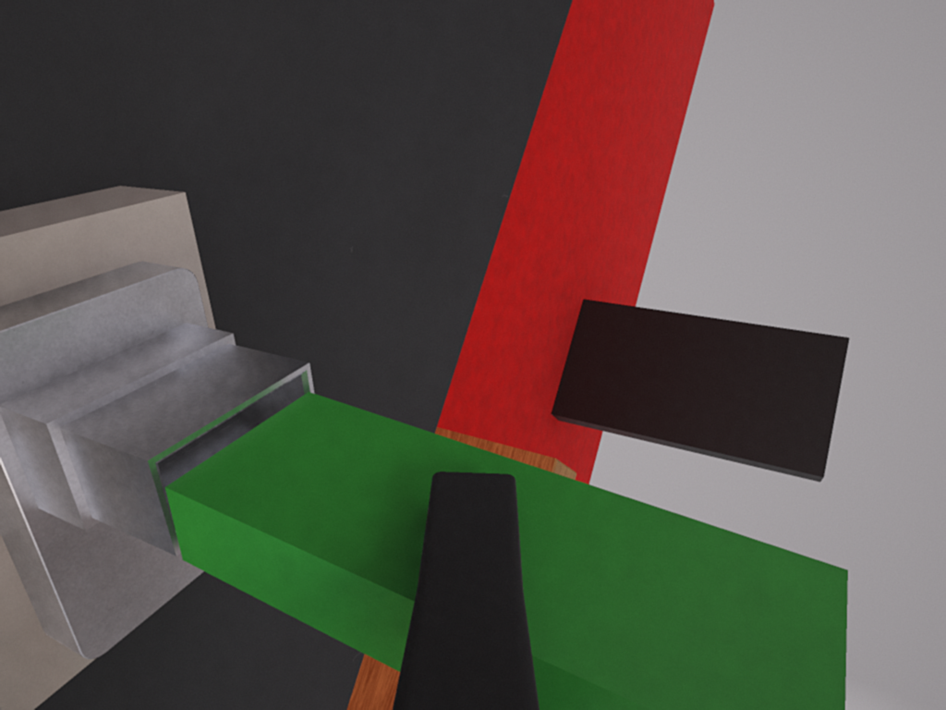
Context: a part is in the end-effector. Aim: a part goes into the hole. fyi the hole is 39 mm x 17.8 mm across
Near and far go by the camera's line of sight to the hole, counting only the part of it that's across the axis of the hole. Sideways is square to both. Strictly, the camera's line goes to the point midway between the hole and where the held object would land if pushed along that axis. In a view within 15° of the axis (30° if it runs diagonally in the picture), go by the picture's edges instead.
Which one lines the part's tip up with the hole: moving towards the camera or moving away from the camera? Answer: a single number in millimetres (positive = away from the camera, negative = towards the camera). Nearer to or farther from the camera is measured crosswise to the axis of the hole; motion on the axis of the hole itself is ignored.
0.4
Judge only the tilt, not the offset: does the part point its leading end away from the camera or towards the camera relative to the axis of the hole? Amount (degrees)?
towards, 3 deg
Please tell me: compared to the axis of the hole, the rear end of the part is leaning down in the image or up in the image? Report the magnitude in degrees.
down, 3 deg
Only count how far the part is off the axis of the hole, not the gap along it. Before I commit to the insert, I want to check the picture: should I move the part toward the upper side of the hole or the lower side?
Move it toward the upper side in the picture.
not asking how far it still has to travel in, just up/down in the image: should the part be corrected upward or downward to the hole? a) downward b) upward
b
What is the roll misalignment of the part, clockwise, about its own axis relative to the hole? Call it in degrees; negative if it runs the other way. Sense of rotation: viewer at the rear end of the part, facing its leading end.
0
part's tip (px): (250, 469)
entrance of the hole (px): (248, 450)
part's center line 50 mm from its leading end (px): (460, 554)
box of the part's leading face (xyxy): [165, 391, 315, 560]
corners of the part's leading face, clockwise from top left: (165, 487), (308, 391), (315, 455), (182, 560)
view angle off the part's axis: 52 deg
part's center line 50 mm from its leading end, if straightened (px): (459, 541)
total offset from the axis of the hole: 3.4 mm
